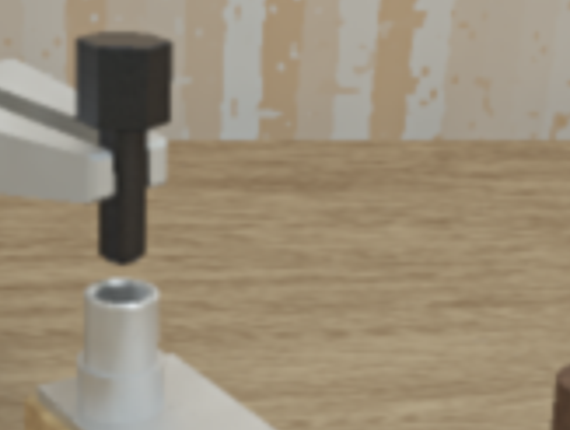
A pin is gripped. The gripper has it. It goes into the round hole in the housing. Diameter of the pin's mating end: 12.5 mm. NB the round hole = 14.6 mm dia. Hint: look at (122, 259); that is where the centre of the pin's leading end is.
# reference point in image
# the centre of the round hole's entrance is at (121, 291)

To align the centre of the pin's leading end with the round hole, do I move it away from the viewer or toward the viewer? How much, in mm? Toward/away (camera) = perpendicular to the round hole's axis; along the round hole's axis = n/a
Unclear from this view: somewhere between 7.0 mm toward and 3.0 mm away. I'd look again from closer, or from another side.
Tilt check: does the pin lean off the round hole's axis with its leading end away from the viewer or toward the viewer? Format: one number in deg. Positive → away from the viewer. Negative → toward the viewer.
0
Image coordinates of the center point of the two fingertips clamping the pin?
(131, 171)
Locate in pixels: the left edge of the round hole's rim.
(93, 291)
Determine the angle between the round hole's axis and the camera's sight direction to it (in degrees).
68°
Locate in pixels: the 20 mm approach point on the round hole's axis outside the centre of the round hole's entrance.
(122, 218)
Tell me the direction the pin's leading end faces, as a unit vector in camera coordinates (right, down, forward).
[-0.05, 0.94, 0.33]
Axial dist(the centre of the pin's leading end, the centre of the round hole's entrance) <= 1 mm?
no
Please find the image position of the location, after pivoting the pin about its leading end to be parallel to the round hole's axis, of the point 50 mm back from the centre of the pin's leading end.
(124, 66)
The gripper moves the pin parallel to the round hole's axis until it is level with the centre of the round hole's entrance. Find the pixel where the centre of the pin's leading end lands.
(121, 291)
